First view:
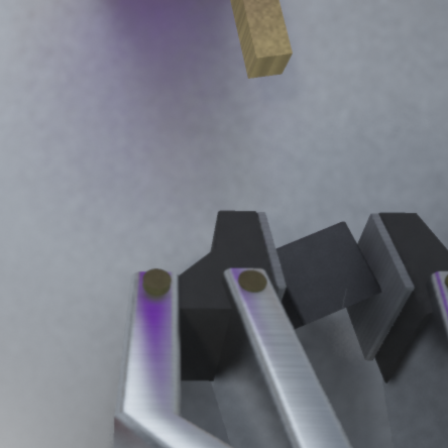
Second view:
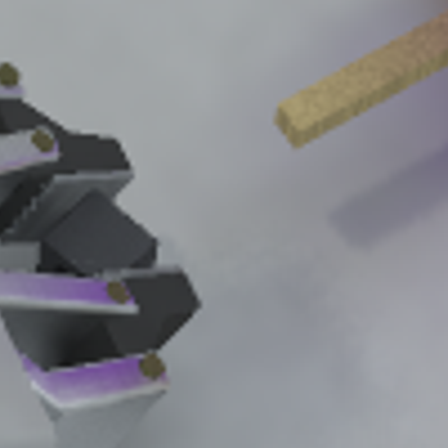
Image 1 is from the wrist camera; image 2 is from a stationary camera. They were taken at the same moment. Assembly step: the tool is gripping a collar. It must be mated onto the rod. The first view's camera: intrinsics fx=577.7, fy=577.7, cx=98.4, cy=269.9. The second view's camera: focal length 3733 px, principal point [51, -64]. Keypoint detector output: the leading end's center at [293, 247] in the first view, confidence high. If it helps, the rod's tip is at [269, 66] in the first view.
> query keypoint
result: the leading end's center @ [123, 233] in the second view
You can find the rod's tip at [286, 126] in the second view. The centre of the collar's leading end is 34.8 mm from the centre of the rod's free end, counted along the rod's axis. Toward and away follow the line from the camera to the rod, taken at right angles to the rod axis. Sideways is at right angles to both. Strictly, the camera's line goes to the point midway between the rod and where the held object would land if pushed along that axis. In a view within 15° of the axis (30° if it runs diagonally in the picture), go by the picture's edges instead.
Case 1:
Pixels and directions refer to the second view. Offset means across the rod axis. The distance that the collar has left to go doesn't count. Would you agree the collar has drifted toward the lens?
No

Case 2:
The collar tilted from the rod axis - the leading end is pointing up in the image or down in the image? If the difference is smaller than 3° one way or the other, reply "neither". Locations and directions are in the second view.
Up

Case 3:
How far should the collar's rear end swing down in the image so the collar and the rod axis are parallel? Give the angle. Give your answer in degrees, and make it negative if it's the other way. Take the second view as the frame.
-14

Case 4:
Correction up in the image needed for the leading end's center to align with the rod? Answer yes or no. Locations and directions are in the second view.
Yes

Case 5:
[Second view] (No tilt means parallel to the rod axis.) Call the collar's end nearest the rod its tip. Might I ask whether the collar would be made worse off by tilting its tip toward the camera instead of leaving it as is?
No
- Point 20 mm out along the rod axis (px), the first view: [292, 159]
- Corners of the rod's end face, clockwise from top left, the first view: [256, 58], [292, 53], [282, 74], [248, 78]
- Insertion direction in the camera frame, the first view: [-0.14, -0.96, 0.24]
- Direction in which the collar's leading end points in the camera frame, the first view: [-0.38, -0.90, 0.22]
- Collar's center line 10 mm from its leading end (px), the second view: [86, 269]
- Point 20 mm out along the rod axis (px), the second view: [196, 176]
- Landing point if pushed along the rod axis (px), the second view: [280, 147]
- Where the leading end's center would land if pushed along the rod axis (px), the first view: [256, 90]

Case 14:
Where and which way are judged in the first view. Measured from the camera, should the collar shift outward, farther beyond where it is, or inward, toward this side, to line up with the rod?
Inward

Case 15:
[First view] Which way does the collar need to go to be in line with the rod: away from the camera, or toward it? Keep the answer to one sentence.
It needs to go toward the camera.
